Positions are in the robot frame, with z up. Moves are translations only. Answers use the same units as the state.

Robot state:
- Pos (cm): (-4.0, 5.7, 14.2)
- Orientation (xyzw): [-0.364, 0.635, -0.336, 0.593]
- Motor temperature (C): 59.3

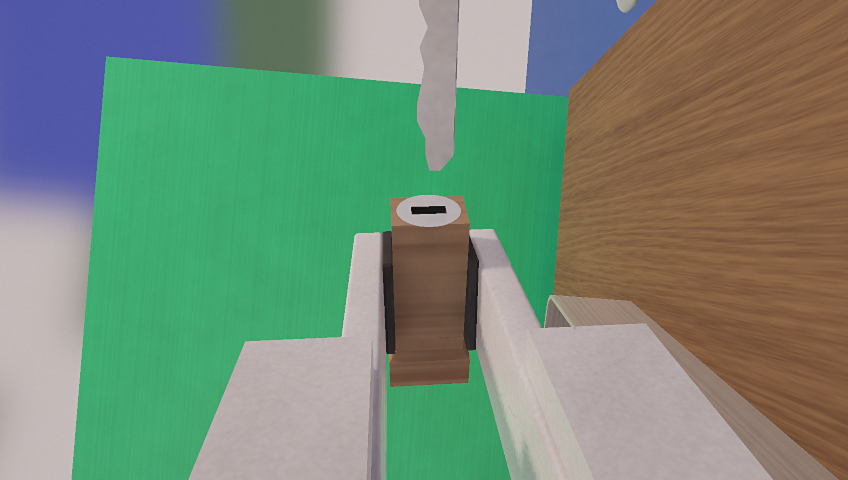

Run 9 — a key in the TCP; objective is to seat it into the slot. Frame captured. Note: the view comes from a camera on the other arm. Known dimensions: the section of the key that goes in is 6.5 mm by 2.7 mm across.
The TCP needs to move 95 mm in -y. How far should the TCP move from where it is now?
(0.0, -9.5, 0.0)
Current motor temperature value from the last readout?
59.3 C
